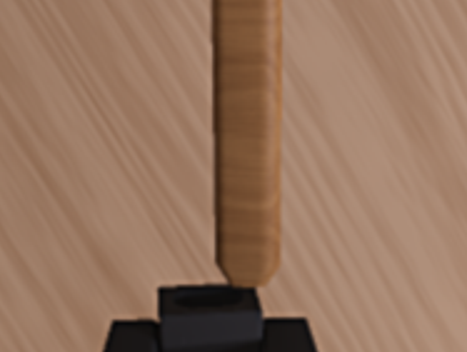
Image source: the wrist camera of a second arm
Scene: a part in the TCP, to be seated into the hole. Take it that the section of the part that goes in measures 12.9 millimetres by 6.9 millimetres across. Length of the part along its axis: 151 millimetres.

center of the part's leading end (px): [247, 283]
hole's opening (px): [208, 297]
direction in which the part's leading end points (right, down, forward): [0.01, 0.94, 0.34]
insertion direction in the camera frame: [0.01, 0.91, 0.41]
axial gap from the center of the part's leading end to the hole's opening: 2 mm
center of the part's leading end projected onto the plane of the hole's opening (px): [247, 293]

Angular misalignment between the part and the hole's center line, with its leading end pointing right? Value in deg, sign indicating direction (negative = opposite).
0

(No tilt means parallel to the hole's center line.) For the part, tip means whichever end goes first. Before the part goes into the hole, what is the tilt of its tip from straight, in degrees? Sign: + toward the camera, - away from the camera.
+5°

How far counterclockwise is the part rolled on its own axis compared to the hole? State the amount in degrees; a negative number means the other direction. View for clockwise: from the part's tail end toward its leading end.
-21

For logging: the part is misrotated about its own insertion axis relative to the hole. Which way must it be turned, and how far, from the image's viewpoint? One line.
counterclockwise 21 degrees
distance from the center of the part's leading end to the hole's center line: 8 mm
